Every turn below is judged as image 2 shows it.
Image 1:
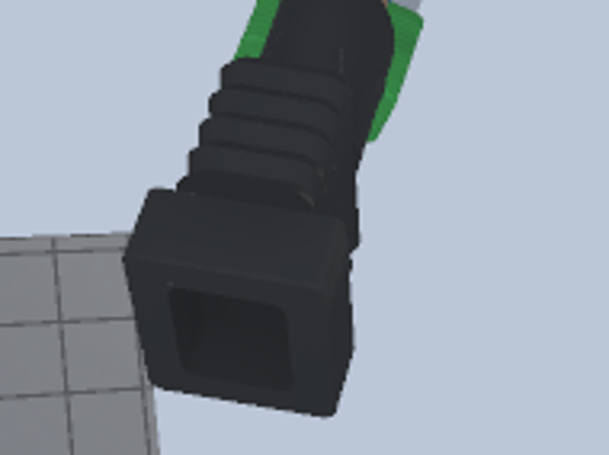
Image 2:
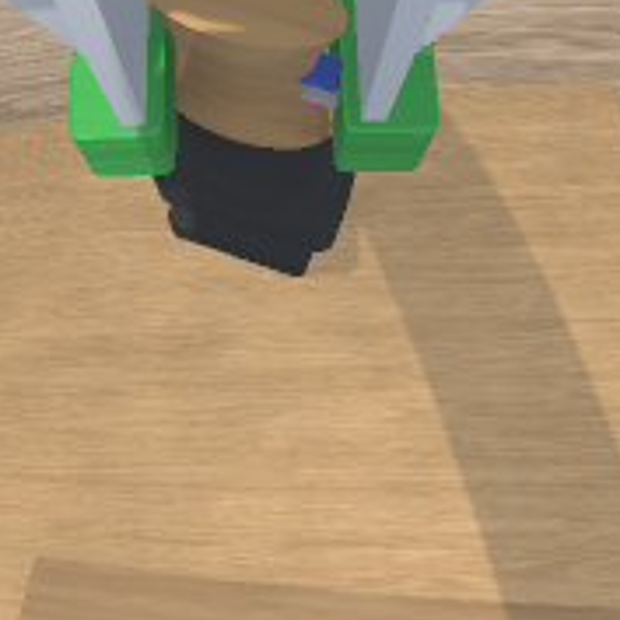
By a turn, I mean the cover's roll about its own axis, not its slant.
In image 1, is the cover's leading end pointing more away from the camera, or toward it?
Toward
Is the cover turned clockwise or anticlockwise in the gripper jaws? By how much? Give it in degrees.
20° clockwise
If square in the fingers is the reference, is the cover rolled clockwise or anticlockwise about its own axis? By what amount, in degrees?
20° clockwise
